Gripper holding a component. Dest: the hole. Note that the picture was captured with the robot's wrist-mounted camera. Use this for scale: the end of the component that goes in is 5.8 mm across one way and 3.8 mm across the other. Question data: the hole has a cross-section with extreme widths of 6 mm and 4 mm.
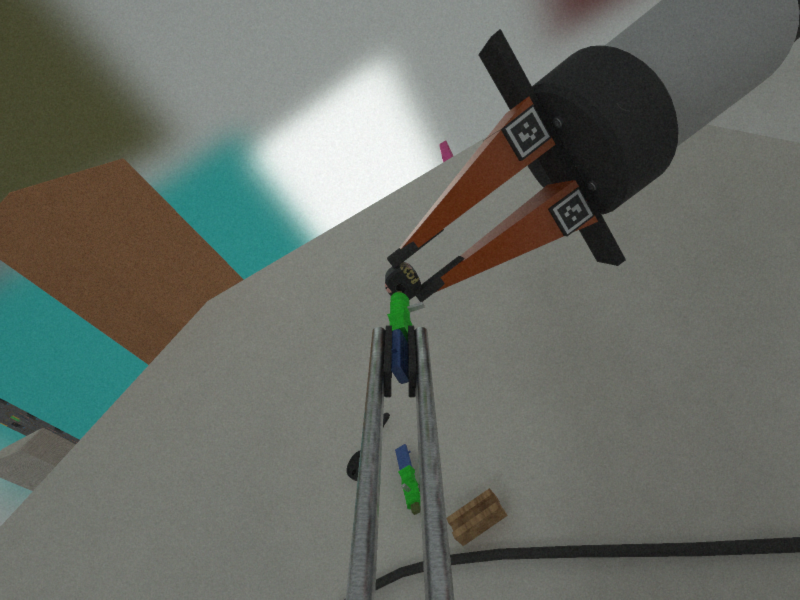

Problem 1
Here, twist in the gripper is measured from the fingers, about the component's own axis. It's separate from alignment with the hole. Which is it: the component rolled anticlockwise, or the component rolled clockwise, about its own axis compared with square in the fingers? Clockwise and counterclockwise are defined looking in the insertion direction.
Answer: Anticlockwise

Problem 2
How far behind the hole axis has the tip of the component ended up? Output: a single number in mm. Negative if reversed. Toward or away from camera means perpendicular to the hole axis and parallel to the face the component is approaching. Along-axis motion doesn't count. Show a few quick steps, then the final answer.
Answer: Leading end at (400, 295), hole at (401, 289)
Gap along the axis ≈ 14.3 mm
Pushed straight in, it lands at (398, 287)
Its miss has a component of 2.9 px toward the viewer
Scale that way ≈ 1.91 px/mm
Offset = 2.9 / 1.91 = 1.5 mm
Answer: -1.5

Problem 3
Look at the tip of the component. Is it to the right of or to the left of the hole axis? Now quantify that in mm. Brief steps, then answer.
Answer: Leading end at (400, 295), hole at (401, 289)
Gap along the axis ≈ 14.3 mm
Pushed straight in, it lands at (398, 287)
Its miss has a component of 2.0 px to the left
Scale that way ≈ 1.98 px/mm
Offset = 2.0 / 1.98 = 1.0 mm
Answer: Left, 1.0 mm

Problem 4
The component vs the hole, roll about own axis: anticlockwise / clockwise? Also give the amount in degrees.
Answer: Clockwise, 14°

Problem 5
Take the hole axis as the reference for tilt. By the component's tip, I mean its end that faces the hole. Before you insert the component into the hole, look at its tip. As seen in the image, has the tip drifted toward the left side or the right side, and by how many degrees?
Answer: The right side, 6 degrees

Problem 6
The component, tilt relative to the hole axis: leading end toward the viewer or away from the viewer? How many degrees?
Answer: Toward, 20°

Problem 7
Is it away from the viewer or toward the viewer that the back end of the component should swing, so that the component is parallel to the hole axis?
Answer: Toward

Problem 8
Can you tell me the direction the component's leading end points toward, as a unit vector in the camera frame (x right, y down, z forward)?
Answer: [0.00, -0.60, 0.80]

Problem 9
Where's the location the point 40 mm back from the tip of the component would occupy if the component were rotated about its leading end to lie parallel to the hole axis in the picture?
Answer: (405, 326)

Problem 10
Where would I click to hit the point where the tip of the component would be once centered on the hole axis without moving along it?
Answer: (402, 297)

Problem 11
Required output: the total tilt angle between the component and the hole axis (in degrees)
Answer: 20°
